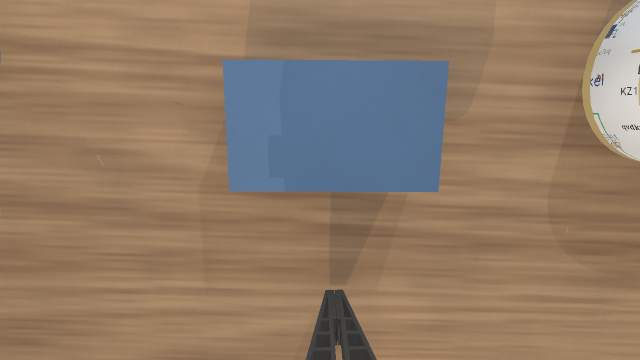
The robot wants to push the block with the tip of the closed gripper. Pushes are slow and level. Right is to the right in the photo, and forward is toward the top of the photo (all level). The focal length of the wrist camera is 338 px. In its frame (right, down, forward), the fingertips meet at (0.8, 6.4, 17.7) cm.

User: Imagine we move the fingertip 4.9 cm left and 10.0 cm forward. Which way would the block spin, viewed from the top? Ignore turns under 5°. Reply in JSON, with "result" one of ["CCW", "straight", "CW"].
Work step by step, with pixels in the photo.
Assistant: The push goes from (334, 302) to (230, 106).
In the photo, it goes mostly up.
The center of mass is at (333, 126).
The push's line passes left of the center of mass.
Pushing up, left of the center of mass, turns it clockwise.
Answer: {"result": "CW"}

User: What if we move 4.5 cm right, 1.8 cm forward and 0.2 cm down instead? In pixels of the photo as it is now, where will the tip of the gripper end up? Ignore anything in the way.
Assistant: (420, 267)
